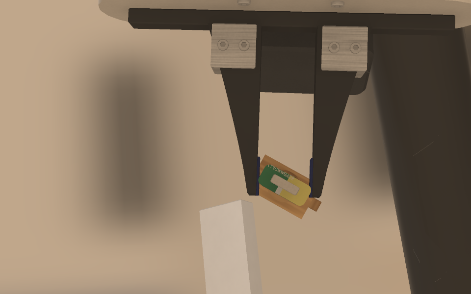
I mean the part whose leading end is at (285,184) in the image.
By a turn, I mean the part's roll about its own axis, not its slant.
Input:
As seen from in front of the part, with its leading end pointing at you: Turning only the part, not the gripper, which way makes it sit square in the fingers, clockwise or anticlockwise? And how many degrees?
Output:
27° anticlockwise
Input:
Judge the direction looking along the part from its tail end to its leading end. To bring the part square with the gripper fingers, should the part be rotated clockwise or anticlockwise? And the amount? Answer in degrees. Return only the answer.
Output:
27° clockwise
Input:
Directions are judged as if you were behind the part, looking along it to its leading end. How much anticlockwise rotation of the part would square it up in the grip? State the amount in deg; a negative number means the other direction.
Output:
-27
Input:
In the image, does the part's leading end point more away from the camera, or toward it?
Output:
toward
